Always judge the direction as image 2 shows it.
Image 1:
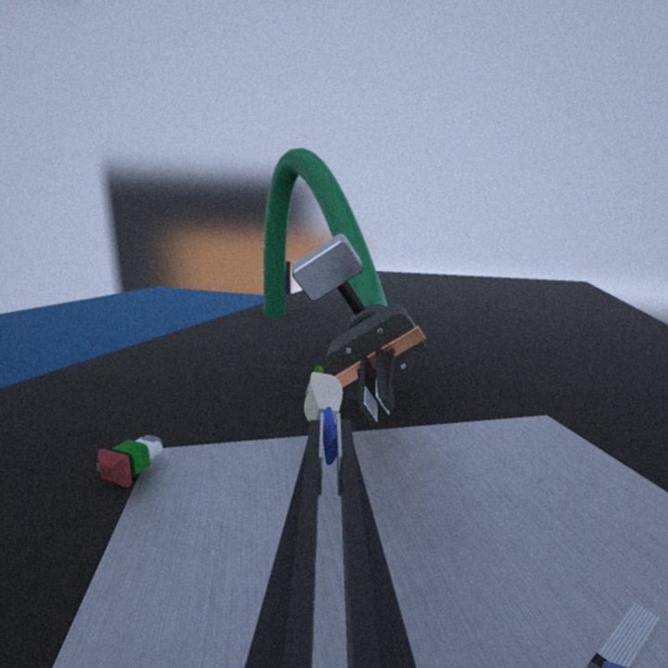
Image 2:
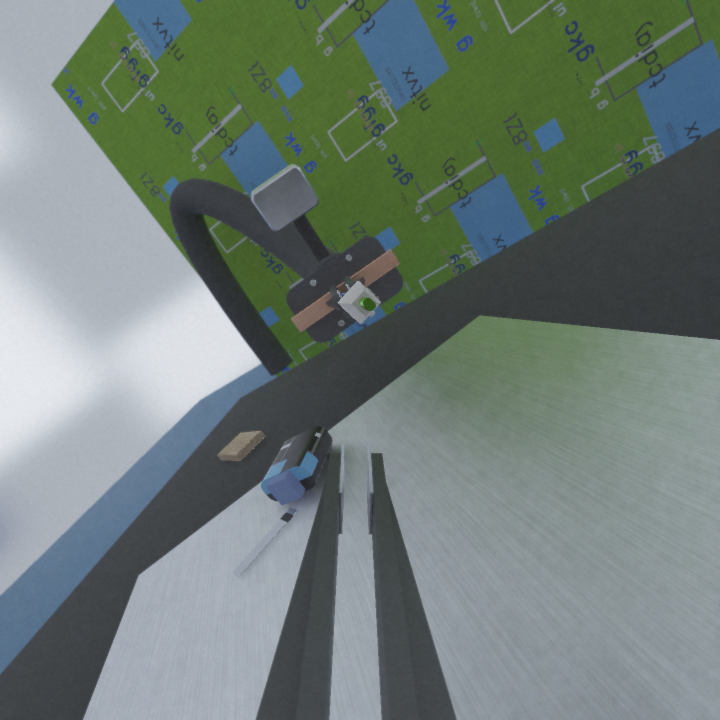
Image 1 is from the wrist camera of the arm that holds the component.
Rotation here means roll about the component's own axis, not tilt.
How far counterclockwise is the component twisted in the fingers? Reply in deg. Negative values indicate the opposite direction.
12
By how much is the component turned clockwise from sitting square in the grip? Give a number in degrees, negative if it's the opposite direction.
-12
